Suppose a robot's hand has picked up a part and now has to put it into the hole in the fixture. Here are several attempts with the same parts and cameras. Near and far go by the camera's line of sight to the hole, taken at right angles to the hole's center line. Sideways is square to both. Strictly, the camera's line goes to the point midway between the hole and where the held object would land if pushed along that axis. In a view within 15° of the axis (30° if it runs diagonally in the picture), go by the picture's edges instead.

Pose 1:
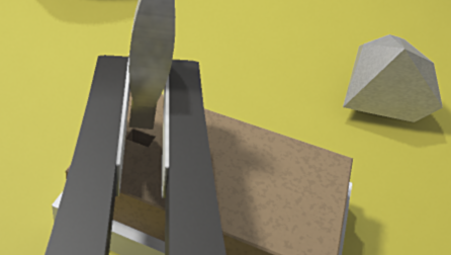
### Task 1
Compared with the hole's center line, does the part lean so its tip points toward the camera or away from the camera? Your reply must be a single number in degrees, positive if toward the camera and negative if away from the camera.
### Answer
+6

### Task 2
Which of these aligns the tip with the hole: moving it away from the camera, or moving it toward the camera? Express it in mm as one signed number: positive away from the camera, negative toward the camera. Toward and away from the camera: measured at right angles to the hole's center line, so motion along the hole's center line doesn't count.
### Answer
+0.1

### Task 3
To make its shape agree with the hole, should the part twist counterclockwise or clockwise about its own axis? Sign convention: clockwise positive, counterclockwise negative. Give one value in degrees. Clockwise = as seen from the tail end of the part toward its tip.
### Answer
+23

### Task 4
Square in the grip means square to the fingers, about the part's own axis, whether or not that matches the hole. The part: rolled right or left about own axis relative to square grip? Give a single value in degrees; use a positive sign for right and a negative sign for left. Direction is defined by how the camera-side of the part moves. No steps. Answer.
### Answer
0
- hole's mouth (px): (140, 137)
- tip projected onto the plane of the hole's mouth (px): (140, 137)

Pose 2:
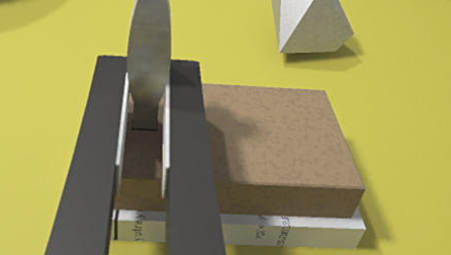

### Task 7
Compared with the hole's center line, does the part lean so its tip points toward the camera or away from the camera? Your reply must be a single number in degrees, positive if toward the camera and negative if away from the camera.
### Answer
0

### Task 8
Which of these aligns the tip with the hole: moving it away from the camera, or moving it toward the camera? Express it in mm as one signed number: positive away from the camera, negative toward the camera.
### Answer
0.0

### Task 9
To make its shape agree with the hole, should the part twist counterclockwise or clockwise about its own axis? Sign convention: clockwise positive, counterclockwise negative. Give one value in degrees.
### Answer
0

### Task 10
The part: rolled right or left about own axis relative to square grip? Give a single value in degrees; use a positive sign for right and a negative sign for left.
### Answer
0
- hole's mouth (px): (144, 124)
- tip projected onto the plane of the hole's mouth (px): (144, 124)

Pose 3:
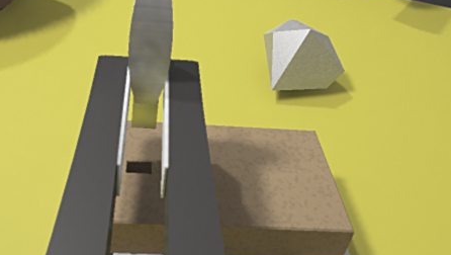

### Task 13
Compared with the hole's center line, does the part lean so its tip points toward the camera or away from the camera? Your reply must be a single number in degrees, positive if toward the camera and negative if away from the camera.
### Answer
+8

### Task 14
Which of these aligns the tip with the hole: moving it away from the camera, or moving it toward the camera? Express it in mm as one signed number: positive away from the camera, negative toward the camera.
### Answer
-1.5

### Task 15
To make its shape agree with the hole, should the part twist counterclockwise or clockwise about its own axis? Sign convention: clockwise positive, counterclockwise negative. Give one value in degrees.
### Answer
0

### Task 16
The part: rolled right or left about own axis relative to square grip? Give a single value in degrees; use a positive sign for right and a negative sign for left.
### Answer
0
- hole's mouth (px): (139, 167)
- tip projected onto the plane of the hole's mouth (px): (141, 162)

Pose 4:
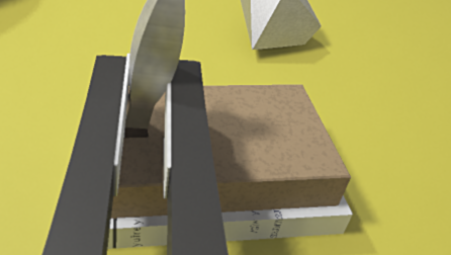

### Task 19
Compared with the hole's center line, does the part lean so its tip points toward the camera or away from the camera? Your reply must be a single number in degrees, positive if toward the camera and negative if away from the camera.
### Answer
0

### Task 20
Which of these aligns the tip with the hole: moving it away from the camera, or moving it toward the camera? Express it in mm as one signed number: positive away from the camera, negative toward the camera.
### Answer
0.0

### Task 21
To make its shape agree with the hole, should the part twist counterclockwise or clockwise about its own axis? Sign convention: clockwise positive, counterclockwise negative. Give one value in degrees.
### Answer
+1

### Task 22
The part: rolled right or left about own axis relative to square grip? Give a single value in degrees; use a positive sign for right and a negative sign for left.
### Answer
+8
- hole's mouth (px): (134, 131)
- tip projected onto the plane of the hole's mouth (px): (134, 131)

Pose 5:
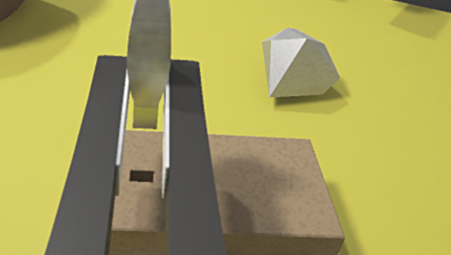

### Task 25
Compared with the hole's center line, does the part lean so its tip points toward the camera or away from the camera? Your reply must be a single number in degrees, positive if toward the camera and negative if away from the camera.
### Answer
0

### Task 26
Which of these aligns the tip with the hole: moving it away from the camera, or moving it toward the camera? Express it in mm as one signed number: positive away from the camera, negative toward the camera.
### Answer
-0.1

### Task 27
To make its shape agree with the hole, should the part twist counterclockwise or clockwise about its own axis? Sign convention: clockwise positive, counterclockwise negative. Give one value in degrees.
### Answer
0

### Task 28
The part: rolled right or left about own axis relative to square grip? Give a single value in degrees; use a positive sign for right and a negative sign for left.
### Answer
0
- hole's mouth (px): (141, 175)
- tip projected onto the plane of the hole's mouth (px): (141, 175)

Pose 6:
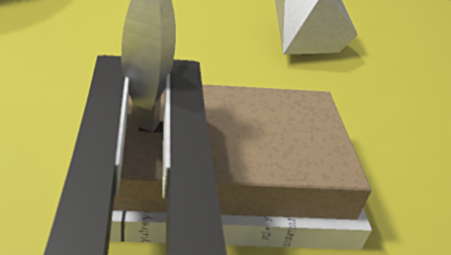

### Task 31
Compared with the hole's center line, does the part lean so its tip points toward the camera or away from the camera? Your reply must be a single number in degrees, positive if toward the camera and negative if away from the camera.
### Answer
+1

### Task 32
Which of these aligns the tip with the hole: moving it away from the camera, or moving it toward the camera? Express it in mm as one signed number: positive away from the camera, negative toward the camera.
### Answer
+0.1

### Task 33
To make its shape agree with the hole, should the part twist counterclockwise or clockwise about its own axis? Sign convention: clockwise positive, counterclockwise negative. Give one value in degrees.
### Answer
-24

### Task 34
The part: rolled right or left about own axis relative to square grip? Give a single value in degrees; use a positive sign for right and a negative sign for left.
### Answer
-24
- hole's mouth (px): (151, 125)
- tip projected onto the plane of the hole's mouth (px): (145, 126)

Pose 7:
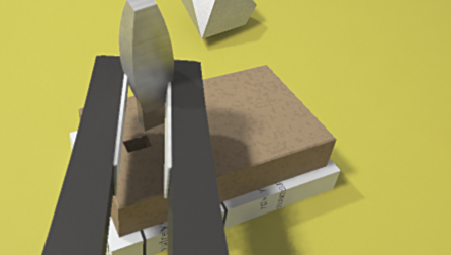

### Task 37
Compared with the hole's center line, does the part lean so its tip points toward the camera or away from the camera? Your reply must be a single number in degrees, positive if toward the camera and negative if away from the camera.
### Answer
-8

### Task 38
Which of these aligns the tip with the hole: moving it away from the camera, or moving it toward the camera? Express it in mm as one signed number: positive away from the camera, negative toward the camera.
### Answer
-1.2

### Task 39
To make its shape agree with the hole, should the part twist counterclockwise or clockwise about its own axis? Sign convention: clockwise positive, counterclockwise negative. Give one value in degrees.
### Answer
+3

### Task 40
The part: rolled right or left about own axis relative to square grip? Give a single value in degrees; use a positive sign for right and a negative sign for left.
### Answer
+27
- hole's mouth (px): (137, 143)
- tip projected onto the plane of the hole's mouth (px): (151, 139)

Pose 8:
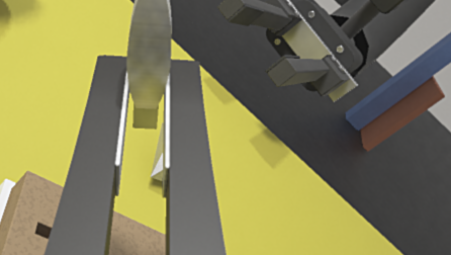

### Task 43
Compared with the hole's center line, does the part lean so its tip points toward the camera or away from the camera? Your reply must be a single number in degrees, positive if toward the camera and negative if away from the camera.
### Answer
-19

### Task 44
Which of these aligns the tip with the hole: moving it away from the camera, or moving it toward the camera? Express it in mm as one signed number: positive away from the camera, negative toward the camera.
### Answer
+0.6

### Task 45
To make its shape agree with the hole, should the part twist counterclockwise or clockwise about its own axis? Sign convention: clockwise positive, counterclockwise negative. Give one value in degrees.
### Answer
0

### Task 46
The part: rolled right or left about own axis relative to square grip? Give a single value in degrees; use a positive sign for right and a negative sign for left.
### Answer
0
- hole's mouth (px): (46, 231)
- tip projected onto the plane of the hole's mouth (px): (39, 227)
